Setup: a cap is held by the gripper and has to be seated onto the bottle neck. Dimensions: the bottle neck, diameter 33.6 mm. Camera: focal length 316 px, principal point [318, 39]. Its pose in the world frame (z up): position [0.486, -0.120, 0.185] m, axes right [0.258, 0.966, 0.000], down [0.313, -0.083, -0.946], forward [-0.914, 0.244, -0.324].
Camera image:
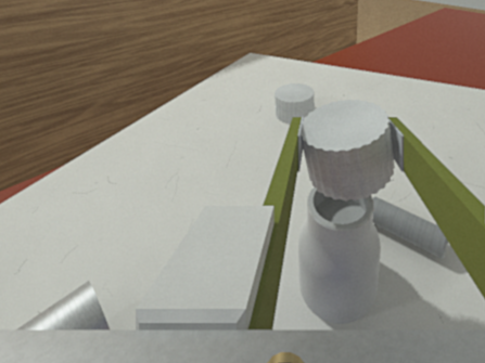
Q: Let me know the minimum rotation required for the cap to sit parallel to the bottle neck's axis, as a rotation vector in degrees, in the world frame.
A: [-9, 4, 0]
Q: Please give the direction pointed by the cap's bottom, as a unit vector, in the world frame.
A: [0.07, 0.15, -0.99]
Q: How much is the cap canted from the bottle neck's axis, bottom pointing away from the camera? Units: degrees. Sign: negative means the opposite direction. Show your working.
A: If it were straight, the cap would be seen about 49° from end-on
It's seen about 50° from end-on
Its rear end leans 50 - 49 = 1° further from the camera, so its bottom points nearer to the camera
=> -1
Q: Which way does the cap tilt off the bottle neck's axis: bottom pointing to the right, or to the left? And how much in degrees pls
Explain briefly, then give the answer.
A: Bottom at [350, 166]
20 mm back along its center line: [345, 131]
If it were straight, that would be at [352, 131]
The difference has a component of 7.3 px to the left
At about 2.16 px/mm, that's 7.3 / 2.16 = 3.4 mm
Its rear end leans asin(3.4 / 20) = 10° that way, so its bottom points to the right
=> right, 10 degrees
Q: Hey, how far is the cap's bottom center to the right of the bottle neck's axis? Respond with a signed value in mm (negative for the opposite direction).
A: 4.7
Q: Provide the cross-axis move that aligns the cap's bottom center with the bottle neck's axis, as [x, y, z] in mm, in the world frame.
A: [-0.7, -4.8, 0.0]
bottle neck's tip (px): [340, 200]
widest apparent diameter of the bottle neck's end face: 64 px
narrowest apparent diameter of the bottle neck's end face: 51 px
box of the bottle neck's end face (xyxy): [308, 176, 372, 228]
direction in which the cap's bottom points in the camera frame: [0.17, 0.94, 0.29]
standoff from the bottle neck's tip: 20.2 mm
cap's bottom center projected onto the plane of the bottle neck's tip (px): [349, 199]
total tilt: 10 degrees
